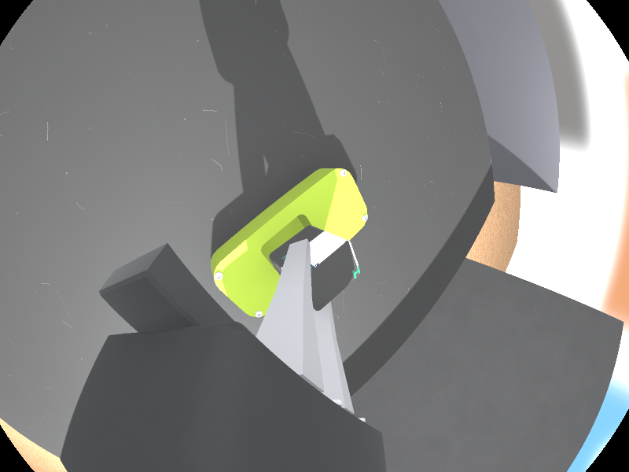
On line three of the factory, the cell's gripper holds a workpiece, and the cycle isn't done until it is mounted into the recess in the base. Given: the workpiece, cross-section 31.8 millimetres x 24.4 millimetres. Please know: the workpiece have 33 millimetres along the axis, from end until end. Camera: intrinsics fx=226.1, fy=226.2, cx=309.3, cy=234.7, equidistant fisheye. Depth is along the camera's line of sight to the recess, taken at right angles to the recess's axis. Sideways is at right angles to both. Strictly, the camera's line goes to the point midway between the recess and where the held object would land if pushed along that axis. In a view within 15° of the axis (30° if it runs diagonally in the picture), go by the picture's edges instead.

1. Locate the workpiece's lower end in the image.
(298, 254)
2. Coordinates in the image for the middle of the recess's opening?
(293, 246)
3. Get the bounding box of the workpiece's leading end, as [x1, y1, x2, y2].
[267, 223, 324, 285]
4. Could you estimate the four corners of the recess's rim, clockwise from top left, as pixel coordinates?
(258, 248), (303, 211), (323, 243), (283, 279)
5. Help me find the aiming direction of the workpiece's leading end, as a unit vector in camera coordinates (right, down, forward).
[-0.55, -0.26, 0.79]
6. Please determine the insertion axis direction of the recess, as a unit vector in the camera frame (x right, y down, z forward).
[-0.48, -0.24, 0.84]
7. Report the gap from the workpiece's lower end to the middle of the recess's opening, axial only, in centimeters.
0.6 cm
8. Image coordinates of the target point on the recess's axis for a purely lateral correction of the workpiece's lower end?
(297, 249)
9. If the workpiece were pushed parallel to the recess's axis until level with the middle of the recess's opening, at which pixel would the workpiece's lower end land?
(293, 251)
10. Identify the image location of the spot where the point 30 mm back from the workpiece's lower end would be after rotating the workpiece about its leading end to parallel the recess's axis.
(325, 274)
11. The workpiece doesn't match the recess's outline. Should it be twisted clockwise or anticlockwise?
anticlockwise
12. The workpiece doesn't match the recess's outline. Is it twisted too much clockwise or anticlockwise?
clockwise
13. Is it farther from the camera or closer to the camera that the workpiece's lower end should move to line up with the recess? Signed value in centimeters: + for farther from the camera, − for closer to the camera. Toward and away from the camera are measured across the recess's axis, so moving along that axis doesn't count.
-0.3
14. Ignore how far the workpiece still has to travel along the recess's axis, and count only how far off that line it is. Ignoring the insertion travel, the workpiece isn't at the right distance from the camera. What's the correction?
Bring it closer to the camera.
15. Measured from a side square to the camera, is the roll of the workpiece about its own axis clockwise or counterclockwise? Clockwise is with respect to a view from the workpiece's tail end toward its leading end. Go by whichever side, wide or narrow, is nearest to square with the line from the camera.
Clockwise
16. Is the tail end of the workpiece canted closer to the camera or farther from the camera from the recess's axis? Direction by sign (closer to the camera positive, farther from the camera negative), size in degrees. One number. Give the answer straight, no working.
-4
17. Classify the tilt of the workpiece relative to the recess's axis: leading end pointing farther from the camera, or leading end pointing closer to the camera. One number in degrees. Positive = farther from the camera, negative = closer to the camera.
-4
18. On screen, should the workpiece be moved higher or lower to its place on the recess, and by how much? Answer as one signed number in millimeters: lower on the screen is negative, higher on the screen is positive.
+2 mm
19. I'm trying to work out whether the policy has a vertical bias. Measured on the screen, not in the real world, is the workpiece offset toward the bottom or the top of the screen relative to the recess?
Bottom
